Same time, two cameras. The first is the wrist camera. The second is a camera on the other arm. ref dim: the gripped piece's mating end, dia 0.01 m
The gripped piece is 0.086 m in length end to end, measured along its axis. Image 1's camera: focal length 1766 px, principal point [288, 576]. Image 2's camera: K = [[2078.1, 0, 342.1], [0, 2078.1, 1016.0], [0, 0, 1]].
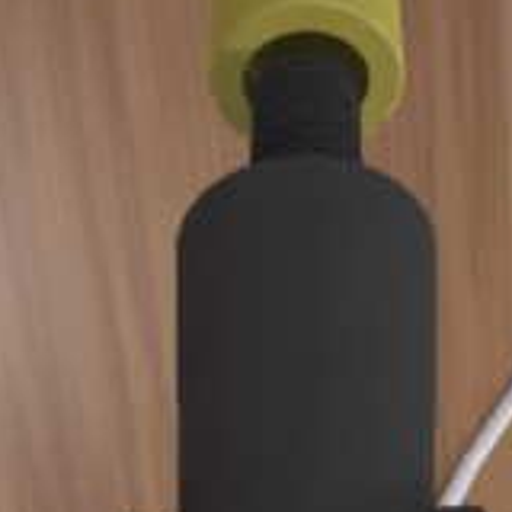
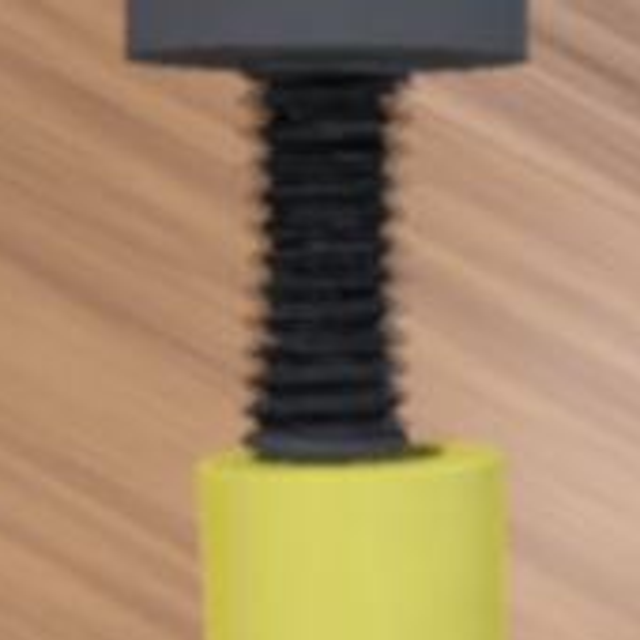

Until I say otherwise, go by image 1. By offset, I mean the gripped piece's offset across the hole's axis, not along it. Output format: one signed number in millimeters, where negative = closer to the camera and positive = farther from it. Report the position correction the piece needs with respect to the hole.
-1.5
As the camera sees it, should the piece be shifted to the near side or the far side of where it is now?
the near side
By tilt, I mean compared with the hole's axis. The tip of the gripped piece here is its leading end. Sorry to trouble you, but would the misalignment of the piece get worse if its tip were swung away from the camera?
Yes
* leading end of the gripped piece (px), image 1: [306, 97]
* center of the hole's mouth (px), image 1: [306, 82]
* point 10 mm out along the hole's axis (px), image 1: [309, 161]
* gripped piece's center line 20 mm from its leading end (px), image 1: [306, 256]
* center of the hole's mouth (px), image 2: [348, 454]
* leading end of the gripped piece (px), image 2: [325, 447]
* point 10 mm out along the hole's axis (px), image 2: [342, 266]
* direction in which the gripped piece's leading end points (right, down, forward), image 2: [-0.01, 0.93, 0.36]
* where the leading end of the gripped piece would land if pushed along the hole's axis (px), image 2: [325, 453]
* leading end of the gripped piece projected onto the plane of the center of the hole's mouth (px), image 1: [305, 95]
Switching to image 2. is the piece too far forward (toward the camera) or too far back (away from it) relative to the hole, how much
too far back, 0.7 mm
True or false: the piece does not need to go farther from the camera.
True
